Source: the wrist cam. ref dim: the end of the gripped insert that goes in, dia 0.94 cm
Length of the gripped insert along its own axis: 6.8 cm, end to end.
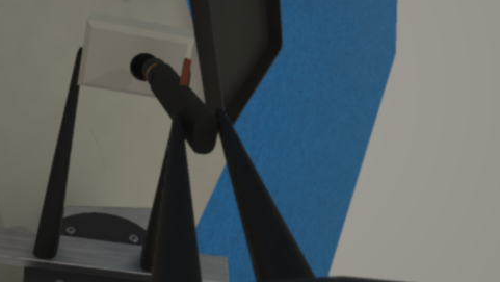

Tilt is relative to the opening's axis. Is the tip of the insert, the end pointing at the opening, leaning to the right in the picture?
No

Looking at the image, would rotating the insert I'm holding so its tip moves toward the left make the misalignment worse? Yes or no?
Yes

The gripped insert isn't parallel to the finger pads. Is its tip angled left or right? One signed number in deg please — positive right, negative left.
-12.1

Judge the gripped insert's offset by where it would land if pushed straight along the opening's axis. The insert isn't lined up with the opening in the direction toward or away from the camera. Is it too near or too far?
Too near

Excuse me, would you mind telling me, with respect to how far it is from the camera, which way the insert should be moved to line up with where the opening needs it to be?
Farther from the camera

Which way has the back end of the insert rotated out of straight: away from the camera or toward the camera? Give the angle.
Toward the camera, 2.4°

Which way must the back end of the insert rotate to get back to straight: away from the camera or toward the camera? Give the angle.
Away from the camera, 2.4°
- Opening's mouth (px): (144, 67)
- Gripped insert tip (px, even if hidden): (154, 69)
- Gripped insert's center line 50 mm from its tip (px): (188, 113)
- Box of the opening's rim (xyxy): [131, 54, 158, 80]
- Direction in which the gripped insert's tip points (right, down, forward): [-0.28, -0.29, 0.91]
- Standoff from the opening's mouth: 8 mm
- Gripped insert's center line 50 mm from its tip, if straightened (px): (154, 120)
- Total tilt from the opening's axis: 12.1°
